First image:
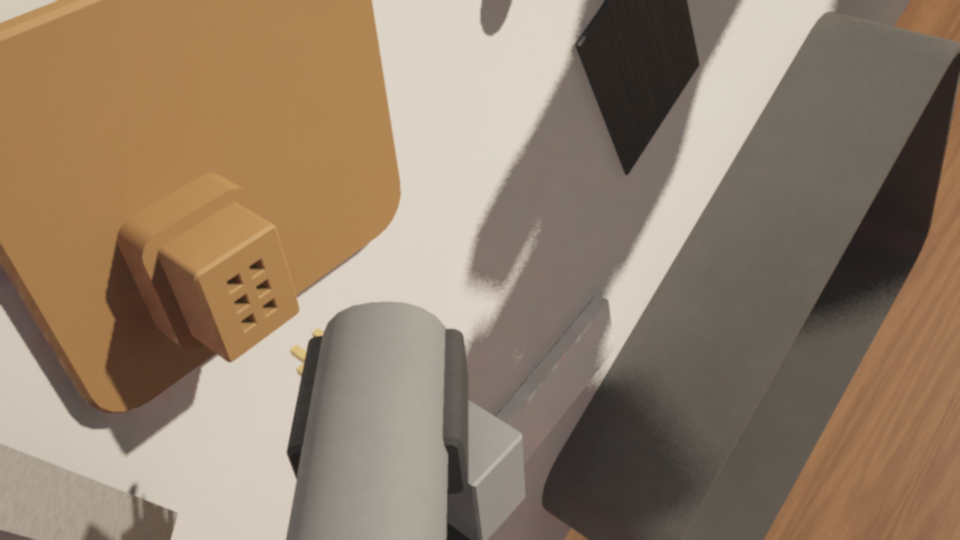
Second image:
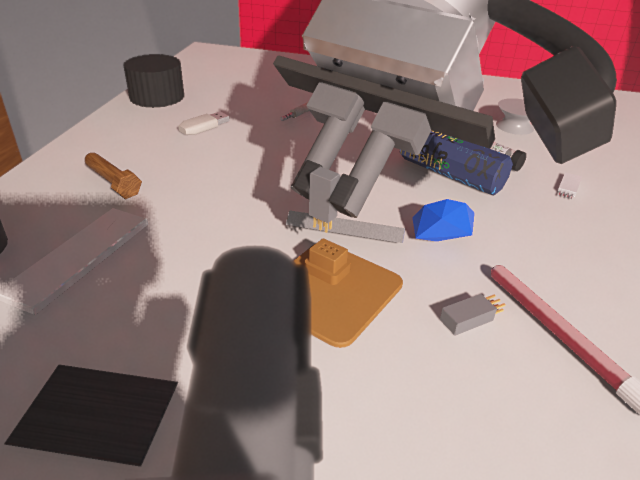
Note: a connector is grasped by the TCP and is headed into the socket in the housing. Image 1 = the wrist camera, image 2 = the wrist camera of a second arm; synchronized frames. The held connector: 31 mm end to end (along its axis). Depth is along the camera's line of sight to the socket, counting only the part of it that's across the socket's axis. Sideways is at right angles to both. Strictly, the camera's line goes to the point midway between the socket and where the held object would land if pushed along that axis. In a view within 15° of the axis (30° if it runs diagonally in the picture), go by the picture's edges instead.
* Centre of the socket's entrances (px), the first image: (252, 296)
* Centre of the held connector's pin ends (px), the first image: (310, 360)
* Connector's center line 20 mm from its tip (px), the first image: (426, 439)
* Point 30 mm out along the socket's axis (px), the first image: (421, 408)
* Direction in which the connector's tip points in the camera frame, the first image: [-0.76, -0.39, 0.52]
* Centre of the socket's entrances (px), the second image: (328, 248)
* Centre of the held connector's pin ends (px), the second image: (322, 227)
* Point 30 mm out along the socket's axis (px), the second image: (331, 198)
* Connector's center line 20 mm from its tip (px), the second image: (324, 193)
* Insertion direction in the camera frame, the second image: [-0.04, 0.80, 0.60]
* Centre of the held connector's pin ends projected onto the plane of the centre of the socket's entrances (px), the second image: (321, 244)
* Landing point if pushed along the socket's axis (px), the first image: (258, 324)
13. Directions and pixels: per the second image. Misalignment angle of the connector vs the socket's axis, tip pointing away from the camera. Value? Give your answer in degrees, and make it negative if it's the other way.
0
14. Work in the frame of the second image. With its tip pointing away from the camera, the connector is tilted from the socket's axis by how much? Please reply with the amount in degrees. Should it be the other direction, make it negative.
0
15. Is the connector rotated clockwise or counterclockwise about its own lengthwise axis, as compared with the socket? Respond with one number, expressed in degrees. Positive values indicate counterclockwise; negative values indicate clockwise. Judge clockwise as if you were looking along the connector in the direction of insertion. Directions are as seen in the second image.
0
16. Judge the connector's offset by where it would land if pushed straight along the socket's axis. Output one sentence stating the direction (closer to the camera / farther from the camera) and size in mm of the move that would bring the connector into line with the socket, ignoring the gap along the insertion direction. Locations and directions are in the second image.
Move it 3.0 mm closer to the camera.
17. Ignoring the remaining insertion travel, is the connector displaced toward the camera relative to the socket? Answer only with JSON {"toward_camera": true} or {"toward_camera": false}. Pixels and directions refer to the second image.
{"toward_camera": false}
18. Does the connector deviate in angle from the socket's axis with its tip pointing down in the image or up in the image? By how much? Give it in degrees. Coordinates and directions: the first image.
0°
